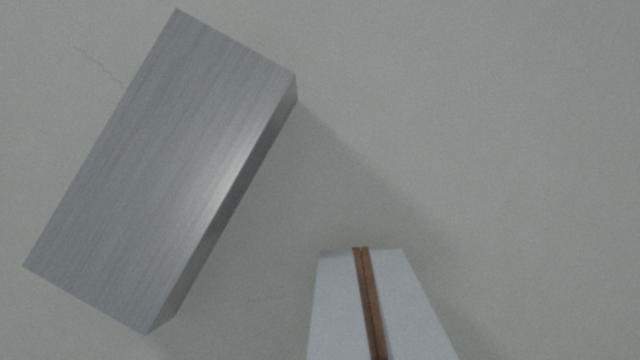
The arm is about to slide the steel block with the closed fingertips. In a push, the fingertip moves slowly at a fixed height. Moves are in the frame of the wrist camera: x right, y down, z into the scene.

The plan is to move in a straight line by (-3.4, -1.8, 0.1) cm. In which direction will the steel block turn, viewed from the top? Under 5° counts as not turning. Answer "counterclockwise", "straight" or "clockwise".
straight
